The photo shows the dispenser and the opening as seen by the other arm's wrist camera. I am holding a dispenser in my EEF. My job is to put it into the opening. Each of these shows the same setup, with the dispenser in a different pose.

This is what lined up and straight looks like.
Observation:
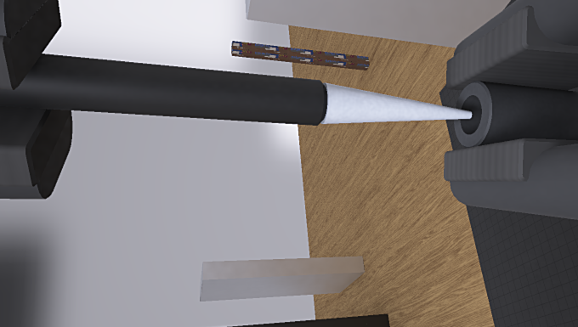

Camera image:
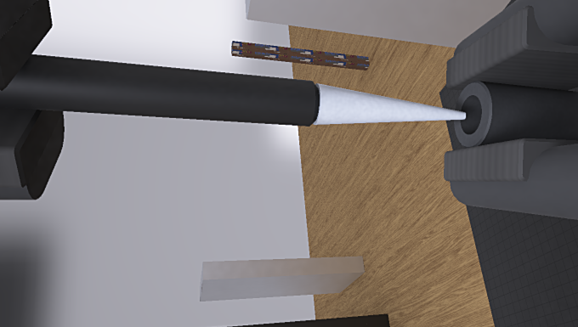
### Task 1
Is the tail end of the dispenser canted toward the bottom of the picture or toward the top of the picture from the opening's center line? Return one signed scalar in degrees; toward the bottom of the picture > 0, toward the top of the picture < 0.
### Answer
0
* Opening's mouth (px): (470, 115)
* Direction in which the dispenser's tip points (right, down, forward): [0.94, 0.01, 0.33]

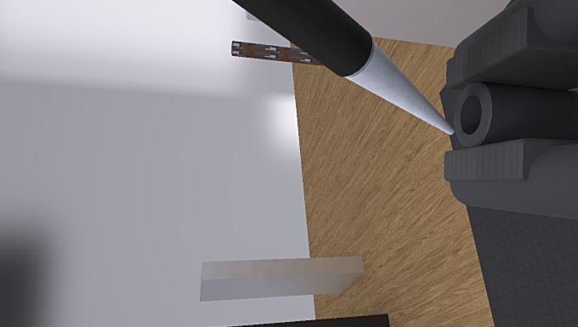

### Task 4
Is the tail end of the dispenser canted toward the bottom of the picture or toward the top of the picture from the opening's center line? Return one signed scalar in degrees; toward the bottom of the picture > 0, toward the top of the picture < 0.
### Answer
-21
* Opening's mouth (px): (470, 115)
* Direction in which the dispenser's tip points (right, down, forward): [0.63, 0.29, 0.72]

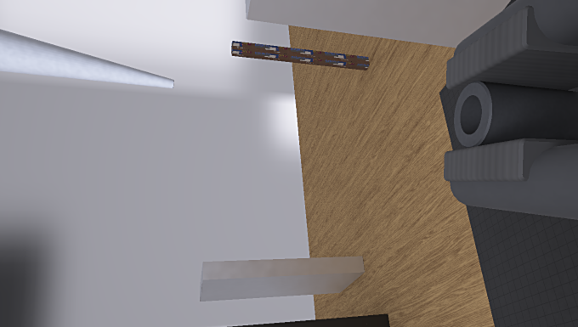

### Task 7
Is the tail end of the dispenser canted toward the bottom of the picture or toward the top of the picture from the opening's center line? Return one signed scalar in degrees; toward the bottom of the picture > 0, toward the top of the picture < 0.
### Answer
-7
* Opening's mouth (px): (470, 115)
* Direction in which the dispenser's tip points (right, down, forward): [0.93, 0.13, 0.35]

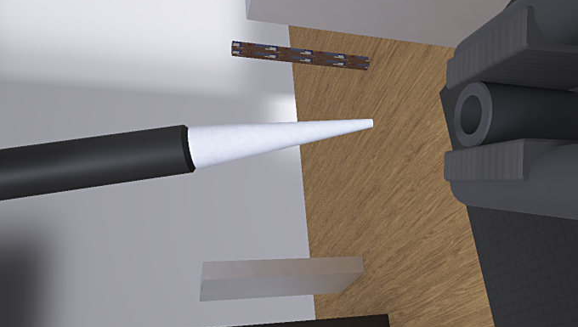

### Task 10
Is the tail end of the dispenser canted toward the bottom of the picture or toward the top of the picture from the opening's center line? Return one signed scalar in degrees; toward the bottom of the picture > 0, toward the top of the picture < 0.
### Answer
12
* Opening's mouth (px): (470, 115)
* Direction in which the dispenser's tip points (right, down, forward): [0.98, -0.16, 0.12]

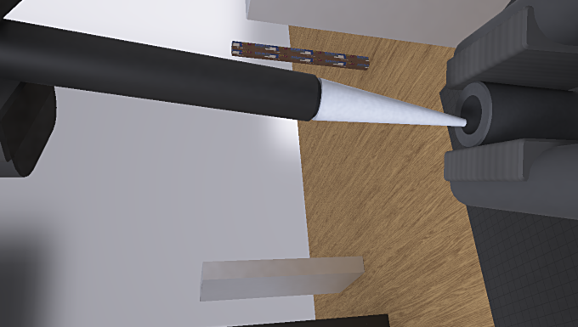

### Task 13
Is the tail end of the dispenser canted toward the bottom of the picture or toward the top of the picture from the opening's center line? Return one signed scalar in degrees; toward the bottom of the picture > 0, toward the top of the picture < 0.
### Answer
-4
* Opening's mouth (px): (470, 115)
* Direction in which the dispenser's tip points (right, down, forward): [0.92, 0.08, 0.38]

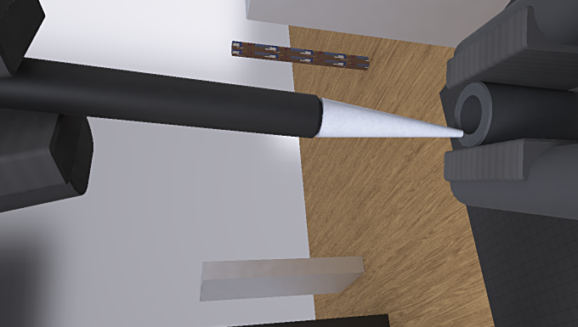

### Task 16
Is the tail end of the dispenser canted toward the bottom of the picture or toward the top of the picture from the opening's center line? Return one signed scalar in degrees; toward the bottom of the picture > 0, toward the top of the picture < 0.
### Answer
-2
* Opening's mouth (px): (470, 115)
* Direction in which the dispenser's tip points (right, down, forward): [0.94, 0.06, 0.33]

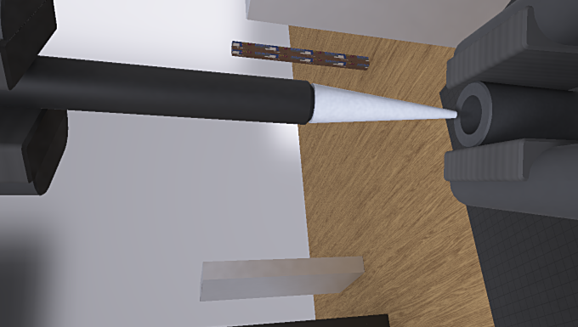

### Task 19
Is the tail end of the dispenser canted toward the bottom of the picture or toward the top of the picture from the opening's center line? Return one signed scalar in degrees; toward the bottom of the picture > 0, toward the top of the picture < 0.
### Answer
0
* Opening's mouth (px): (470, 115)
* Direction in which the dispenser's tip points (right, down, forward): [0.94, 0.01, 0.33]
